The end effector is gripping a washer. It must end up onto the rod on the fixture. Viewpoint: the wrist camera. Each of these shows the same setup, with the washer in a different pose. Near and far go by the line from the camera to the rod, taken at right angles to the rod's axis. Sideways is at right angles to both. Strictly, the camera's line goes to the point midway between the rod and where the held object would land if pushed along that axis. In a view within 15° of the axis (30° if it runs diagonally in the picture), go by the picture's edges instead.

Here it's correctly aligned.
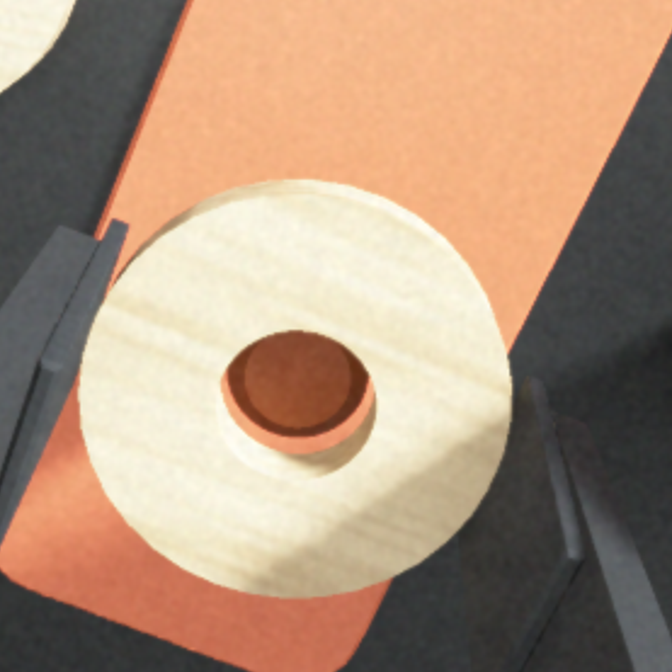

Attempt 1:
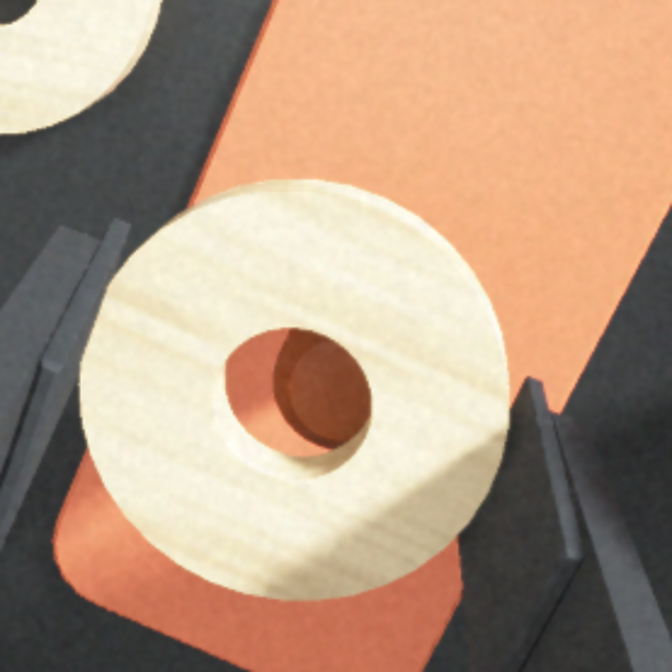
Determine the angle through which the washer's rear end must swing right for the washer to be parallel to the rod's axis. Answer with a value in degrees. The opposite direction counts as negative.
0

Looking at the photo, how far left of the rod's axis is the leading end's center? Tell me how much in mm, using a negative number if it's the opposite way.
4.2

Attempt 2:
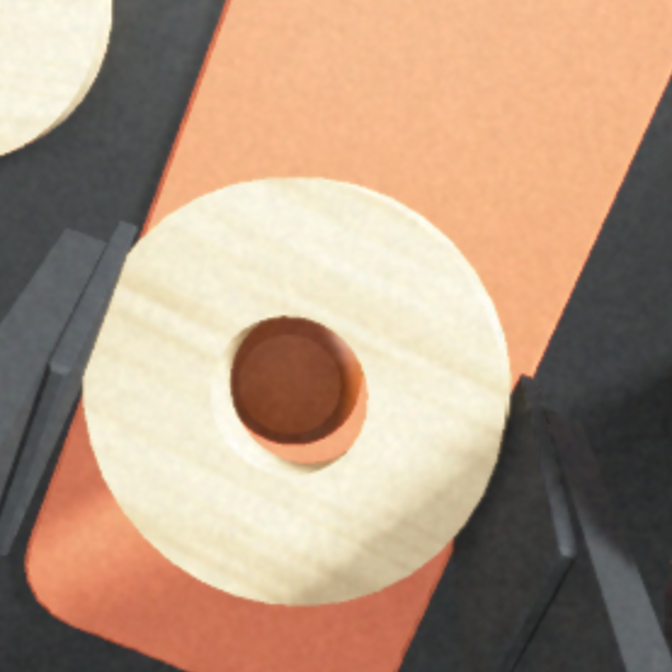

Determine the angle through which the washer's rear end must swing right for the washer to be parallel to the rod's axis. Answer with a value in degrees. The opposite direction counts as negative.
9

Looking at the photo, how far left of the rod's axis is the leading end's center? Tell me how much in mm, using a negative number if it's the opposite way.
-1.5

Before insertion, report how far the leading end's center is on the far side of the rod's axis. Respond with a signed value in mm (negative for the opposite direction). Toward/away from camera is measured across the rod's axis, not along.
-2.2

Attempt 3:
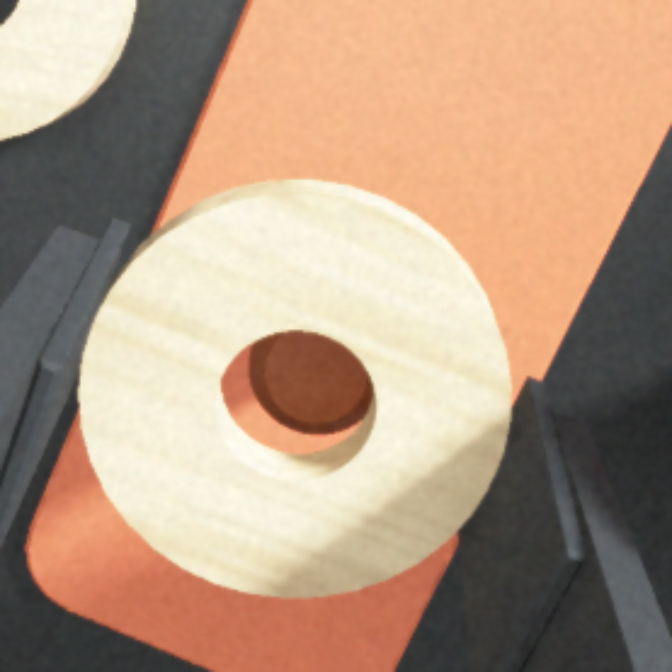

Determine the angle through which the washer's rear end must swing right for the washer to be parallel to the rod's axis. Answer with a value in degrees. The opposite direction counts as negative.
-5

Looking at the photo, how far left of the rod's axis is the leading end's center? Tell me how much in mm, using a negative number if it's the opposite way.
1.6

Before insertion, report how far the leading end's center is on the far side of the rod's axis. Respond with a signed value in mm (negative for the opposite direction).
-0.3

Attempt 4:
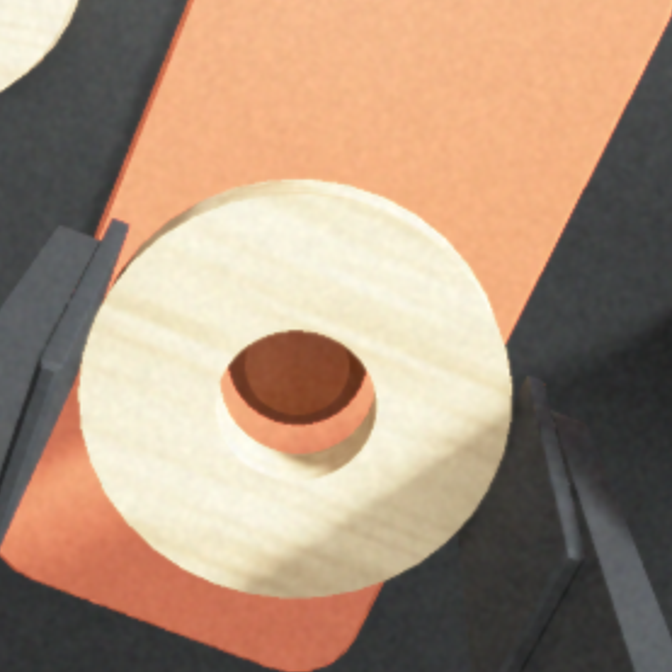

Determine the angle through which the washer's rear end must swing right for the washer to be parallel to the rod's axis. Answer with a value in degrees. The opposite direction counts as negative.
0

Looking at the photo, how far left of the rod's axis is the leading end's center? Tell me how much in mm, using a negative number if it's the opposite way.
-0.1

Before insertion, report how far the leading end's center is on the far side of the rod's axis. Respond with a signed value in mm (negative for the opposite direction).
0.1

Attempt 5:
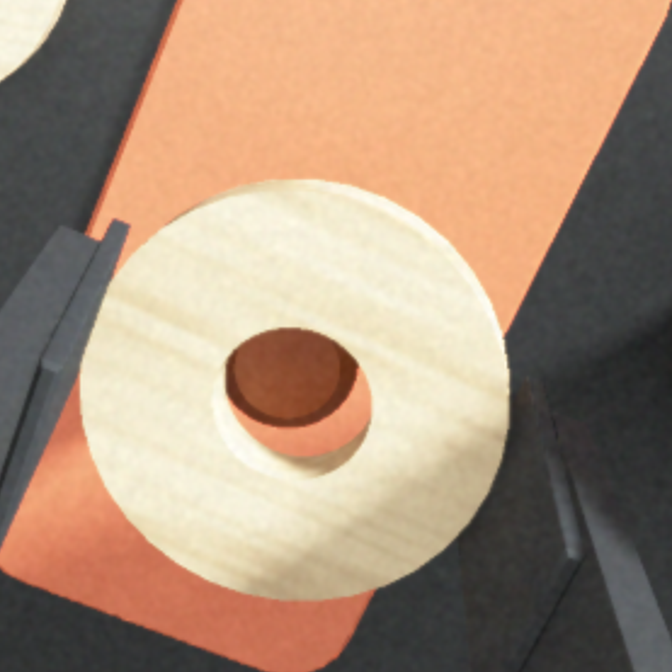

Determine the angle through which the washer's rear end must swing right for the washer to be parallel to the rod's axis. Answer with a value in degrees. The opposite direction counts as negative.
6

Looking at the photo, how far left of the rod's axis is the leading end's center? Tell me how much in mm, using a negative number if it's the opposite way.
-1.5

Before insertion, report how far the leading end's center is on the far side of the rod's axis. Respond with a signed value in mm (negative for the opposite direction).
0.6

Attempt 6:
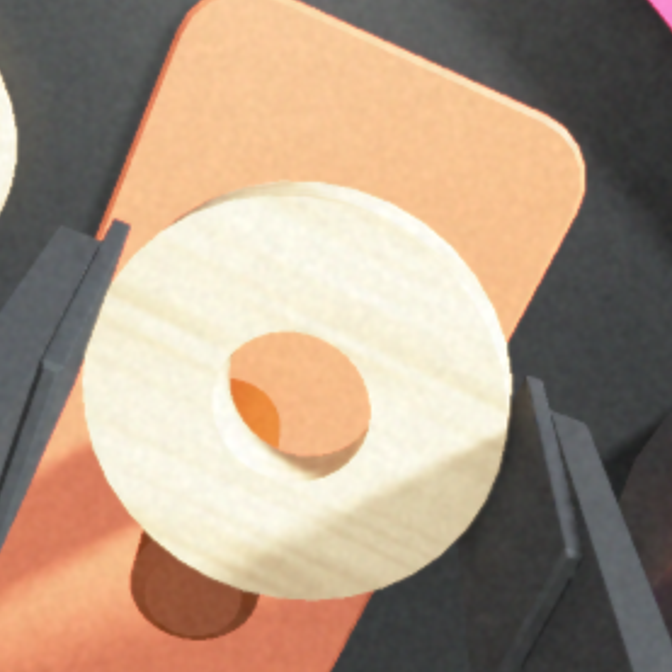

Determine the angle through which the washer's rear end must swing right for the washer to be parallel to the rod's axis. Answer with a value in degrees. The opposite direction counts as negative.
9

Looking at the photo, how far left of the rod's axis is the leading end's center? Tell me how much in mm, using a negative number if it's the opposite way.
-8.1

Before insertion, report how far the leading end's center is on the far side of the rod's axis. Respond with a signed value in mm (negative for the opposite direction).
-30.1
